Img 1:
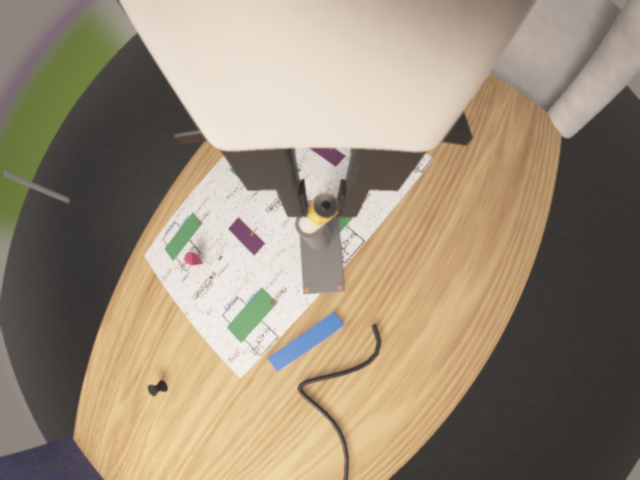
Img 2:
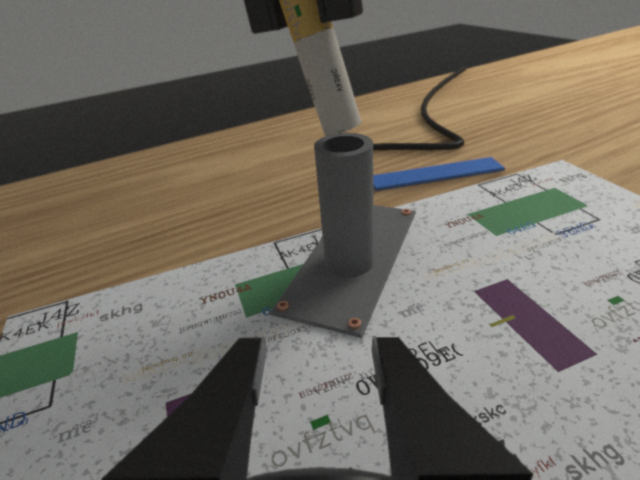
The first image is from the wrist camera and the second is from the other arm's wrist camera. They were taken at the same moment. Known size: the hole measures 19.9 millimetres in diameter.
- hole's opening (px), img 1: [309, 223]
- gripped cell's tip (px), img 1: [309, 223]
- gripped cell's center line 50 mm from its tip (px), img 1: [320, 210]
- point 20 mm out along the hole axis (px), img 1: [305, 217]
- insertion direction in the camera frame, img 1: [0.13, 0.20, 0.97]
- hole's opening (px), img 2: [343, 143]
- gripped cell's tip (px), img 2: [343, 129]
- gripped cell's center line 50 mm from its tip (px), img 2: [306, 15]
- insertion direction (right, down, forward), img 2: [0.07, 0.81, 0.58]
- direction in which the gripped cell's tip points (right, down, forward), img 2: [0.32, 0.87, 0.36]
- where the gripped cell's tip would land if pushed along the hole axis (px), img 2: [343, 142]
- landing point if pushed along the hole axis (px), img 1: [310, 225]

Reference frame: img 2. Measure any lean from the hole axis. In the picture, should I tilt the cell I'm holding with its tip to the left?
Yes

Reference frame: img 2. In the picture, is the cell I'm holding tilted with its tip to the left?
No

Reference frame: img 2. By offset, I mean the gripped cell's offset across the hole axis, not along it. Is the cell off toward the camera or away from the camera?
away from the camera

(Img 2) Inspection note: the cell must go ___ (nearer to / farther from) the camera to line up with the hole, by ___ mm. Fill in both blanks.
Nearer to, 2.0 mm

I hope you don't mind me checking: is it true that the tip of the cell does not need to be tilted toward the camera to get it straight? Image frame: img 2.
Yes

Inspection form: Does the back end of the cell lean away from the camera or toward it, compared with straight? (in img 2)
The back end leans 13° away from the camera.

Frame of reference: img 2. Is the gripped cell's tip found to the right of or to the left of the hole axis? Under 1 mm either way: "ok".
ok

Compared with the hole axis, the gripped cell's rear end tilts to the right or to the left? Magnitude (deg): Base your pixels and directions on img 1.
right, 19°

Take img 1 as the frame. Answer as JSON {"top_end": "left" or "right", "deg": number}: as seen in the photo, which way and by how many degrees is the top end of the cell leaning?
{"top_end": "right", "deg": 19}
